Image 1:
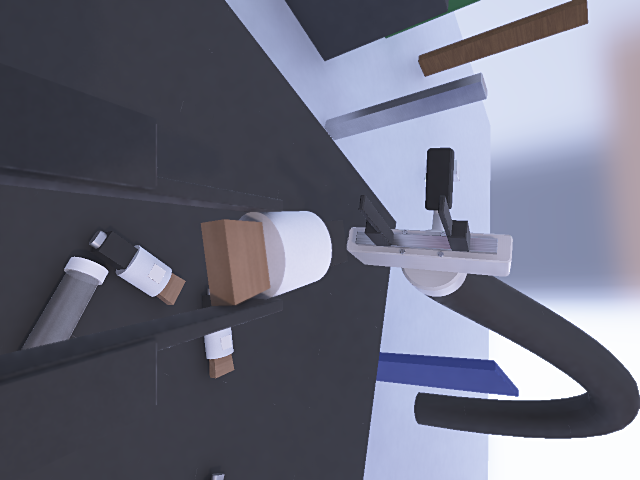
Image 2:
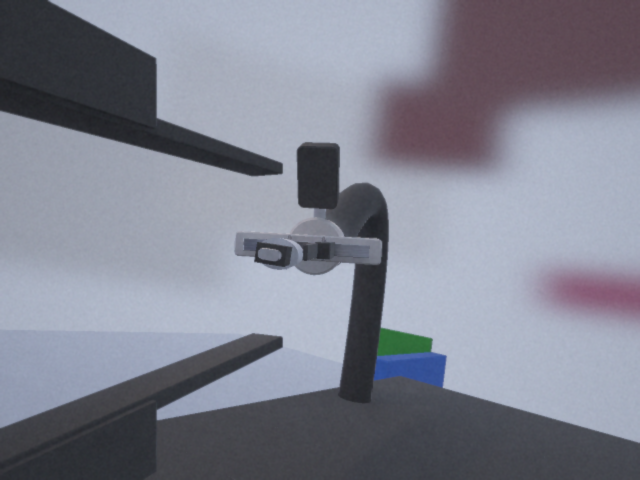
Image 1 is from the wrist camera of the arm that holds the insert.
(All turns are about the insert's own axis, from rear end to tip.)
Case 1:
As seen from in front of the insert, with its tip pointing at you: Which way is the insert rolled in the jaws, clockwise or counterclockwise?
Clockwise
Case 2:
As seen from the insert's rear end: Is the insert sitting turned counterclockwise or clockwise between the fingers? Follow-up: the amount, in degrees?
Counterclockwise, 6 degrees
